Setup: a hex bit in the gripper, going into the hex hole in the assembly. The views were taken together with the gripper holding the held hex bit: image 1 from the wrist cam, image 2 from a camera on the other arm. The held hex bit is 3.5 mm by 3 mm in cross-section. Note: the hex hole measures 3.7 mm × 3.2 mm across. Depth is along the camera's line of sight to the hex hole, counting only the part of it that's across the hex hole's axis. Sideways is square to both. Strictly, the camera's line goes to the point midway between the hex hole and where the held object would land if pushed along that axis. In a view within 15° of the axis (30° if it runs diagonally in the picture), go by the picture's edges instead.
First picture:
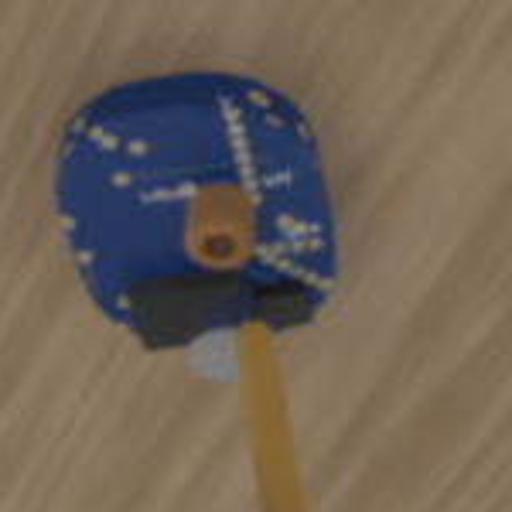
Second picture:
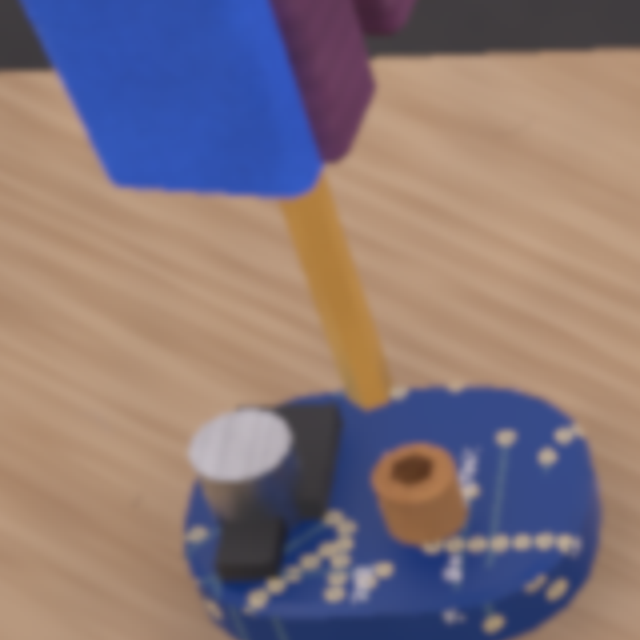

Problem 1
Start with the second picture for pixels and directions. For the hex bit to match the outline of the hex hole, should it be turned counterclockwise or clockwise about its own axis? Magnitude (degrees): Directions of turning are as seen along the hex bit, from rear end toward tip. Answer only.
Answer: 9° counterclockwise

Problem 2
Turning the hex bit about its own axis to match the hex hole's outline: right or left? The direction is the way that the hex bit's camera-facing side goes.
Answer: Right
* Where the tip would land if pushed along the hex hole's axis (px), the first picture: (253, 243)

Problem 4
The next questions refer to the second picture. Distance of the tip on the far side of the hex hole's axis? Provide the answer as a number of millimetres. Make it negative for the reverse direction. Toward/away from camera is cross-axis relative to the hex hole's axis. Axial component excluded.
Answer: -3.0

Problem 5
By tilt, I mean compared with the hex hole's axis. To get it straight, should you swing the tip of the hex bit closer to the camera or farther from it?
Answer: closer

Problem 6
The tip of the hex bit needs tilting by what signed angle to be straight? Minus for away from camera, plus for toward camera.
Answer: +8°
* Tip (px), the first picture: (252, 333)
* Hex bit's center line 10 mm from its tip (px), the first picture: (266, 415)
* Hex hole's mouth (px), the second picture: (412, 469)
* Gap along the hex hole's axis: 11.3 mm
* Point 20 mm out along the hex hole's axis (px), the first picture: (215, 413)
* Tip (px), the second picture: (371, 393)

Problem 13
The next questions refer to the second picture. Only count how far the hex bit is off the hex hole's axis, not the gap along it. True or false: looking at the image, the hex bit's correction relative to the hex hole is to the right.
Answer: True
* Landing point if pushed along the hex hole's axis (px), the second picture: (406, 499)
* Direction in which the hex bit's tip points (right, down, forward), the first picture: [-0.17, -0.61, 0.78]
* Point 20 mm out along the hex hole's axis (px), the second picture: (349, 275)
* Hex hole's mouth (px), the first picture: (219, 247)
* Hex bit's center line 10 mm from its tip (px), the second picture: (341, 305)

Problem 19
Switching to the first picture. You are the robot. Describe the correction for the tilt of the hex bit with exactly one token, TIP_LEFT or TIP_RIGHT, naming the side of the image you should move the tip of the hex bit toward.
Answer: TIP_RIGHT

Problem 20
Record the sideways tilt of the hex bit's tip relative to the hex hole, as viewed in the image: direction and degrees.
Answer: Left, 7°

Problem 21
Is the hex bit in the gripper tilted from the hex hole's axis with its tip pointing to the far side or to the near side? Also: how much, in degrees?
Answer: 4° to the far side
